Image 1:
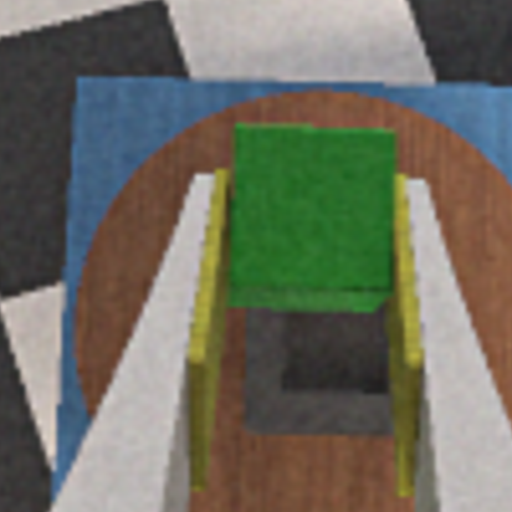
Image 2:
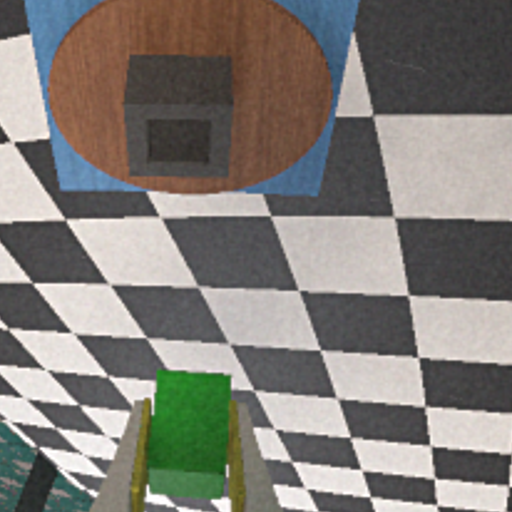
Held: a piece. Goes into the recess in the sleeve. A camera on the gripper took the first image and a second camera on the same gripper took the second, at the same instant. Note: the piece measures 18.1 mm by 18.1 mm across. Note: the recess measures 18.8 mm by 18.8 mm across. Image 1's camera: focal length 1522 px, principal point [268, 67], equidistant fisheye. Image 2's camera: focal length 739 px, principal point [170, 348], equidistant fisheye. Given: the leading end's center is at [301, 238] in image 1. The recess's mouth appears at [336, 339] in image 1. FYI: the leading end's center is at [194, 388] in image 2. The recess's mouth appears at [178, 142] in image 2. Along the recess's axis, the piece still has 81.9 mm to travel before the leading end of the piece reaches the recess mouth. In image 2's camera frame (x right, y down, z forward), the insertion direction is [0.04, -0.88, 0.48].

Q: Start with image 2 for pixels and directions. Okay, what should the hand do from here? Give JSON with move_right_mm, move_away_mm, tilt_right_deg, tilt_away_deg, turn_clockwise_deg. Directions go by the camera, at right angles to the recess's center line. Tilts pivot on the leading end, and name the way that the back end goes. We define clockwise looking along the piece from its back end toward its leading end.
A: {"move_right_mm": -6.4, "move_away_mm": -3.5, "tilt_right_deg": 3, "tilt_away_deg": 3, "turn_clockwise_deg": 0}

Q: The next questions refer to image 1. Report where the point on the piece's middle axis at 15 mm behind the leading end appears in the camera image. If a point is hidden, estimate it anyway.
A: [308, 221]

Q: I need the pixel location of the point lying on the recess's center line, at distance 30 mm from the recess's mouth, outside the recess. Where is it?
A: [340, 318]

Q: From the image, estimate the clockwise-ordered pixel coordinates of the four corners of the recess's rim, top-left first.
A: [285, 286], [389, 289], [387, 393], [282, 390]

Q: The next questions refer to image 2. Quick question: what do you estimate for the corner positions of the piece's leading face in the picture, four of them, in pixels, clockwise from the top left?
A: [159, 368], [230, 373], [226, 405], [160, 401]

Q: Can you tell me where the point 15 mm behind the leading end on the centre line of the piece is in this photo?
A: [189, 442]

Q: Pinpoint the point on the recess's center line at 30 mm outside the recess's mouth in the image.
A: [175, 217]

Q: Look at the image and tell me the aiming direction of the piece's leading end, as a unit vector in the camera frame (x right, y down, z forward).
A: [0.09, -0.85, 0.52]

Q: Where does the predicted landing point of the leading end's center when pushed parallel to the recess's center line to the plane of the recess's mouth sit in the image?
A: [198, 151]

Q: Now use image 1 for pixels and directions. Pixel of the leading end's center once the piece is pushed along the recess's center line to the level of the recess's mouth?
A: [301, 319]
